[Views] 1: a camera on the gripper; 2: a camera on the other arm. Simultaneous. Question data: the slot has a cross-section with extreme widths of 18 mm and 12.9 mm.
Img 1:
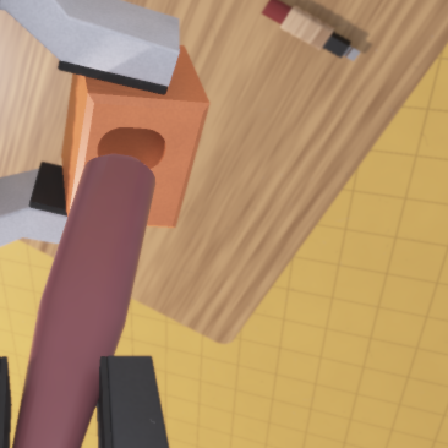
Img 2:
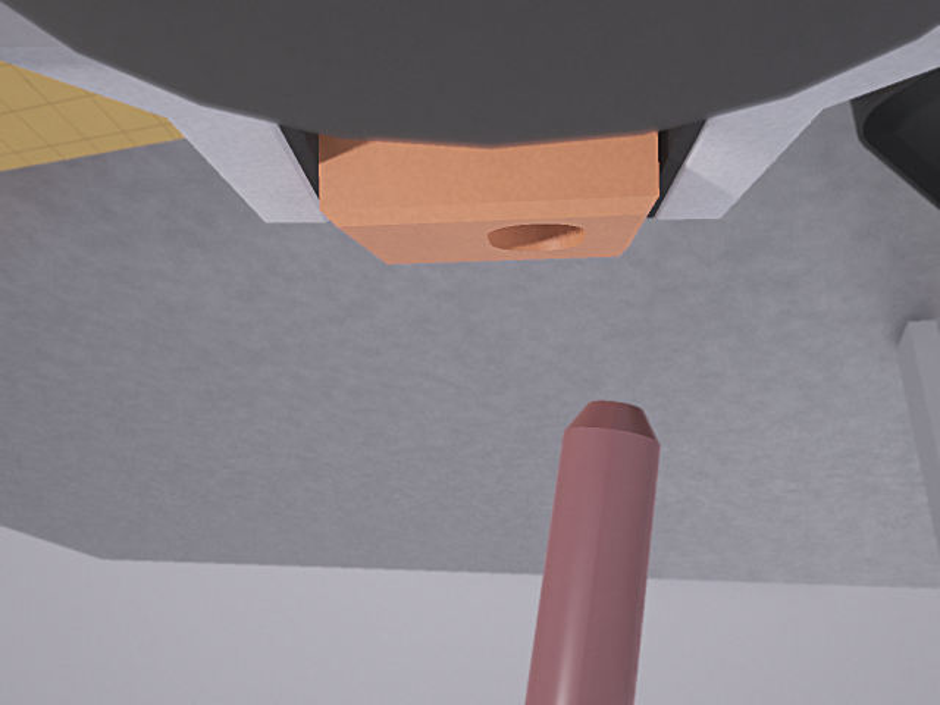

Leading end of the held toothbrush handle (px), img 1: [122, 166]
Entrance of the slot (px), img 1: [131, 149]
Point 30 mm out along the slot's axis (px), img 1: [148, 219]
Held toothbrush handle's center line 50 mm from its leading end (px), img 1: [73, 345]
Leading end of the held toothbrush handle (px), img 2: [615, 411]
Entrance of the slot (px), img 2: [536, 238]
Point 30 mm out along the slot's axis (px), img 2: [541, 464]
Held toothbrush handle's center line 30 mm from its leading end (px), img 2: [582, 675]
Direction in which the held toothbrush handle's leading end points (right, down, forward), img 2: [0.18, -0.94, 0.29]
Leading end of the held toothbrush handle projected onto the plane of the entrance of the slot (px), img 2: [610, 224]
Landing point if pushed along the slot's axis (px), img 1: [111, 116]

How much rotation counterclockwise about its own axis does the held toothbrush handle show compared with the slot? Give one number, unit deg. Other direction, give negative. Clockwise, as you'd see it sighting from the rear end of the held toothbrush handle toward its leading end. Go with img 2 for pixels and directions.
6

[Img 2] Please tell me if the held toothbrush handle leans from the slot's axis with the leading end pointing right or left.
Right

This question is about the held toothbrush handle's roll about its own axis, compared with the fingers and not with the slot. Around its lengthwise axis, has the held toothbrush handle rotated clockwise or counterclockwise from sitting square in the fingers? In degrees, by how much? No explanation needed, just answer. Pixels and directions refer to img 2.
0 degrees

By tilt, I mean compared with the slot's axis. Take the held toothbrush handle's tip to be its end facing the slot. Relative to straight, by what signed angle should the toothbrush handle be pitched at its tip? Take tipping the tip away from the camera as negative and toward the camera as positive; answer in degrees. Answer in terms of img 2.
+16°

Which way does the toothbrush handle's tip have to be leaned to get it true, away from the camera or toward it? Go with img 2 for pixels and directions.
Toward

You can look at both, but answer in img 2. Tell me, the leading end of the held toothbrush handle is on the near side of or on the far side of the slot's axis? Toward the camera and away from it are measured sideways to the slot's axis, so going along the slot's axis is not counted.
Near side

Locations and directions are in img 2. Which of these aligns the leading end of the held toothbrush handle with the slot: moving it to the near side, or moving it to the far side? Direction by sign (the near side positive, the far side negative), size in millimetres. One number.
-7
